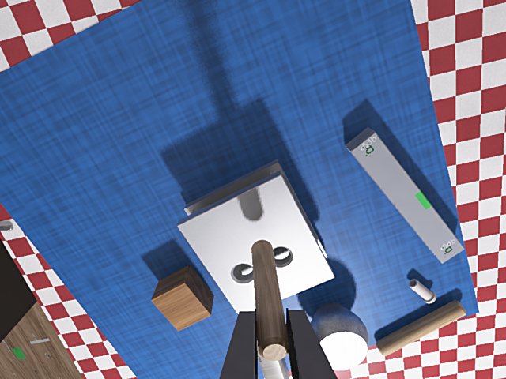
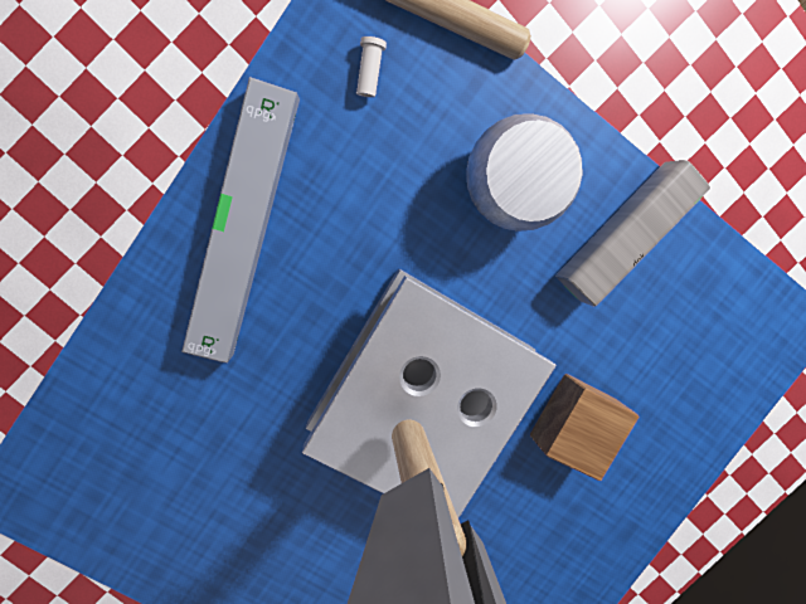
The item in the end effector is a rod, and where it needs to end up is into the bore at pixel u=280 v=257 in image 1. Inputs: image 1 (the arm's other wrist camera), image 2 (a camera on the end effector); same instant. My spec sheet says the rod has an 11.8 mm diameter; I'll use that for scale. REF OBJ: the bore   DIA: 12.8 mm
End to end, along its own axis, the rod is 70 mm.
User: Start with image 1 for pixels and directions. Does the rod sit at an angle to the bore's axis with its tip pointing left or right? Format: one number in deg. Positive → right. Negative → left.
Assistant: -2

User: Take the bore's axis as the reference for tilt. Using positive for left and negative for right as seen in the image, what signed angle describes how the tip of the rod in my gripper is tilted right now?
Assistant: 2°

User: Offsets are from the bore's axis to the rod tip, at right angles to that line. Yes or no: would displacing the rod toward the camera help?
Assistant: No

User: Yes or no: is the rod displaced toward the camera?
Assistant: Yes

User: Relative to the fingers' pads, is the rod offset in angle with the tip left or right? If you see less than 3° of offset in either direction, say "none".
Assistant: none

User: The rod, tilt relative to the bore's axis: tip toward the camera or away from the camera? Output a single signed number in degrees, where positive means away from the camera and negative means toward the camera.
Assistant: -1

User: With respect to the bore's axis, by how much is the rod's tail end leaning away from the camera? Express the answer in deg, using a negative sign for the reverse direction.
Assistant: 1
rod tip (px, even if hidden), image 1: (261, 247)
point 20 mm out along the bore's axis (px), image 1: (283, 277)
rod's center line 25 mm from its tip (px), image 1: (265, 275)
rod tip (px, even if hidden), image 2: (407, 433)
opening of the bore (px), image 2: (420, 376)
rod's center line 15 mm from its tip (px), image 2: (412, 451)
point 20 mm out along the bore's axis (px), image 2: (428, 394)
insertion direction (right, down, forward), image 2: [-0.11, -0.17, 0.98]
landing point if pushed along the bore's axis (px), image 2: (404, 421)
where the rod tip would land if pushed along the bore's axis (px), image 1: (261, 236)
